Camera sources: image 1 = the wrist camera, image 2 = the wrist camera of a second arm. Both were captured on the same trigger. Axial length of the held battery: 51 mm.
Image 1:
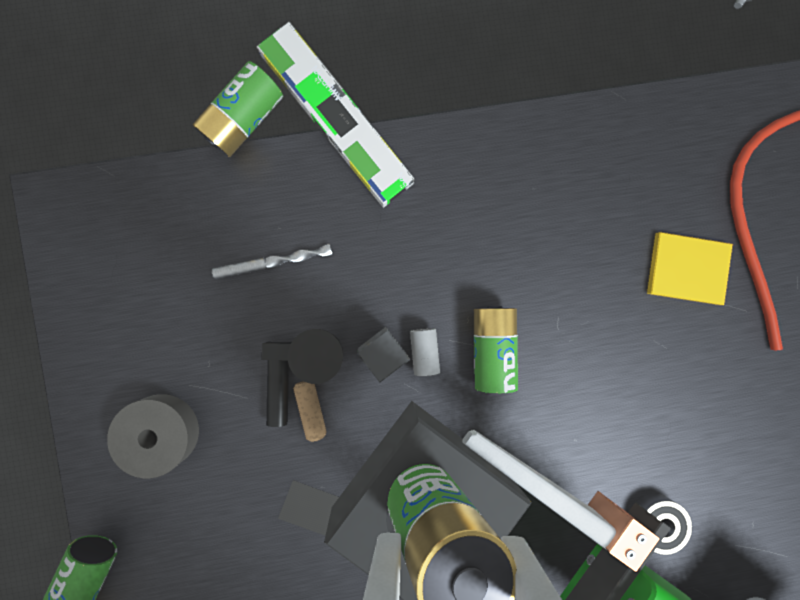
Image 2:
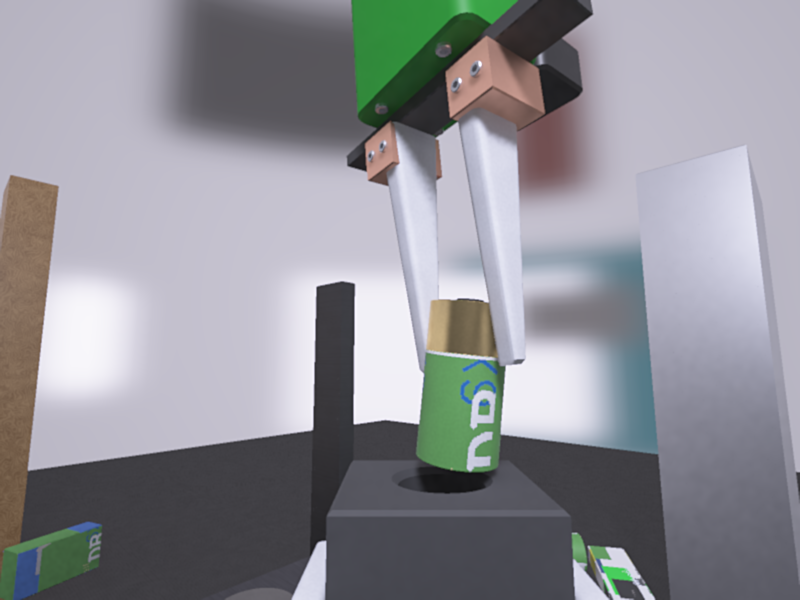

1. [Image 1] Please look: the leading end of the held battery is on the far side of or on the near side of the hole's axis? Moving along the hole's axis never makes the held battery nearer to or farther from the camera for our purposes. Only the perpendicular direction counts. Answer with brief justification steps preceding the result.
Image 1: tip at (423, 500), hole at (427, 517)
Image 2: tip at (456, 458), hole at (441, 478)
Let g be the gap along the axis, d the offset away from image 1's camera, and s the offset to the right in image 1
s ≈ 0.1 mm
In image 1 it looks -5.8 mm out along the axis: 0.45 g + 0.89 d = -5.8
In image 2 it looks 5.9 mm out along the axis: 0.97 g - 0.21 d - 0.14 s = 5.9
Solving: g = 4.2 mm, d = -8.7 mm
Final answer: near side
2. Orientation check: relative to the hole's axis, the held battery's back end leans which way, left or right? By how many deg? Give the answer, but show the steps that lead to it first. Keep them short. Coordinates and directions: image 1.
Tip at (423, 500)
50 mm back along its center line: (468, 584)
If it were straight, that would be at (445, 592)
The difference has a component of 24.8 px right
At about 4.08 px/mm, that's 24.8 / 4.08 = 6.1 mm
Its back end leans asin(6.1 / 50) = 7° that way, so its tip points left
Final answer: right, 7°
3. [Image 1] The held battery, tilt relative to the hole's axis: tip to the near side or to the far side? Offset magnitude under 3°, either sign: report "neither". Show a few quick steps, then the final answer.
Tip at (423, 500)
50 mm back along its center line: (468, 584)
If it were straight, that would be at (445, 592)
The difference has a component of 0.8 px to the near side
At about 4.07 px/mm, that's 0.8 / 4.07 = 0.2 mm
Its back end leans asin(0.2 / 50) = 0° that way
Final answer: neither
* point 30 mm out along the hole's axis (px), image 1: (438, 567)
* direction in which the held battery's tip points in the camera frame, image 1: [-0.17, 0.04, 0.99]
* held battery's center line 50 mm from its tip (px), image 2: (470, 303)
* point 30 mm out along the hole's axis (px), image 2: (440, 377)
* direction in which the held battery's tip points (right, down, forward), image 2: [-0.10, 0.99, -0.06]
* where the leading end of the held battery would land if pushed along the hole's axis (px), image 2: (456, 472)
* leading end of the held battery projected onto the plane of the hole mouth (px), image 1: (421, 495)
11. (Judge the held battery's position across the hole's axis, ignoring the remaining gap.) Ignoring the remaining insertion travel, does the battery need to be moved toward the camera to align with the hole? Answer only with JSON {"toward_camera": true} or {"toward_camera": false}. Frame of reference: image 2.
{"toward_camera": true}
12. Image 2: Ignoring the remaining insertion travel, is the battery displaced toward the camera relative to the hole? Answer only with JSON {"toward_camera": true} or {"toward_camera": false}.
{"toward_camera": false}
